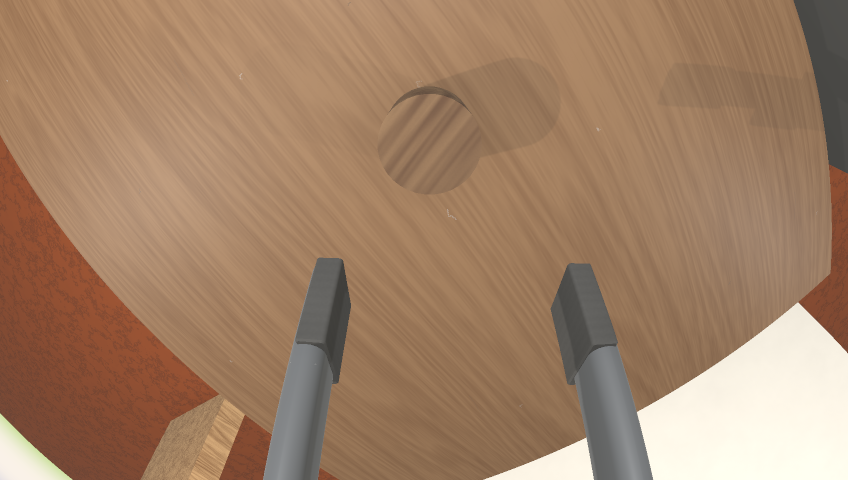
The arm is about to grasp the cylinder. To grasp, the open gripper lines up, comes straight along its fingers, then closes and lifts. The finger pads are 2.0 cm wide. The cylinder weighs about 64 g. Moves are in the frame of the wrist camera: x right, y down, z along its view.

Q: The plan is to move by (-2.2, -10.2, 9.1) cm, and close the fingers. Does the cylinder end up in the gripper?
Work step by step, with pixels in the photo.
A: Open fingertips: (344, 84) and (461, 85)
Their height above the table: 1.9 cm
Way in: a finger hits the cylinder at (476, 126).
Answer: No.
